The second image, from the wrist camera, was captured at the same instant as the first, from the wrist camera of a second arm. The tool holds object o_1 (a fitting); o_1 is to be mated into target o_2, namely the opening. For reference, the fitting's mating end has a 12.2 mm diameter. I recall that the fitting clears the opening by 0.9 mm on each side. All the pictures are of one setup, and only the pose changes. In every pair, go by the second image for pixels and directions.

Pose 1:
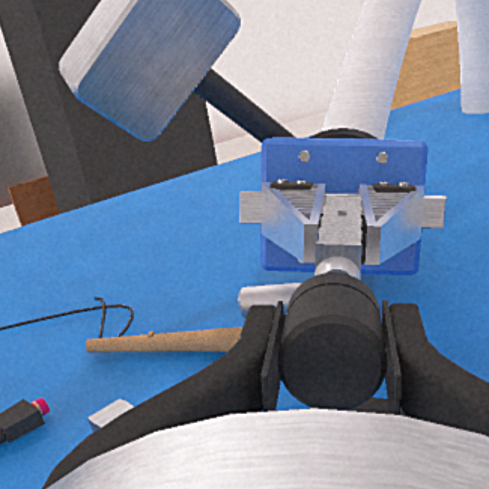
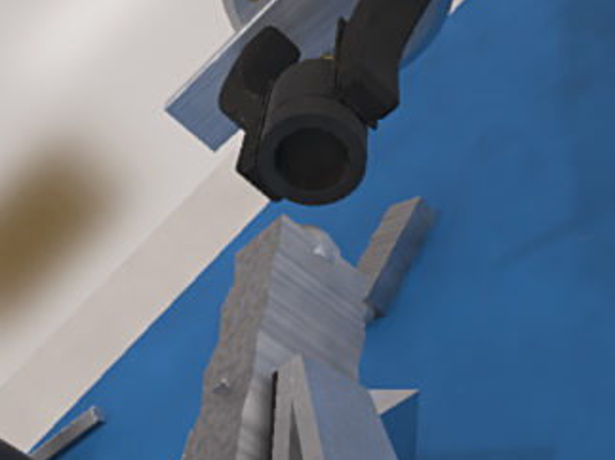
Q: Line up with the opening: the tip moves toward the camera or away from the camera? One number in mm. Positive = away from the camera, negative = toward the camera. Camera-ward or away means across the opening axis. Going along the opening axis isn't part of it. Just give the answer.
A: -1.5
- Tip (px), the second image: (305, 245)

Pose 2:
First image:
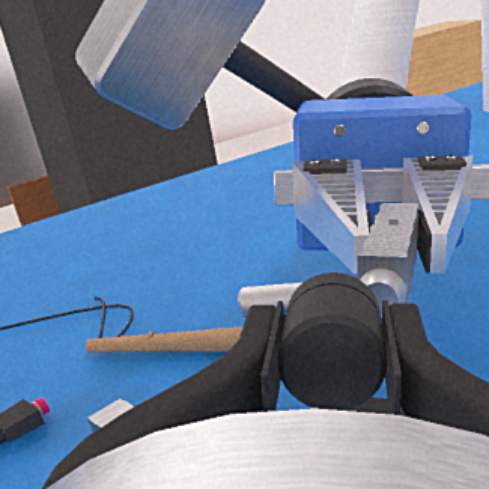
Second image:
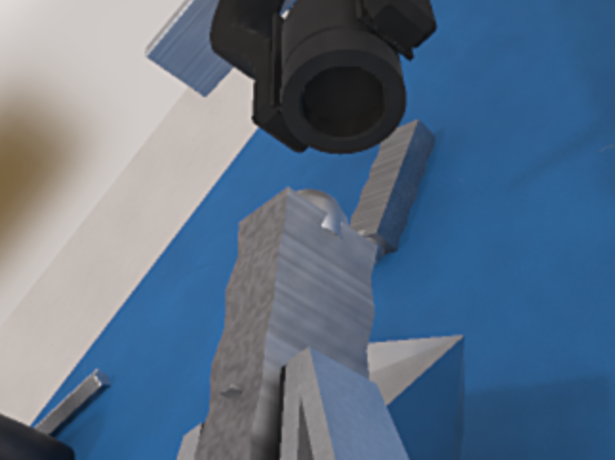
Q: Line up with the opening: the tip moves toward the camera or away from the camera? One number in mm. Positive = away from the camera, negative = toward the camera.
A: -9.2
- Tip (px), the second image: (311, 208)
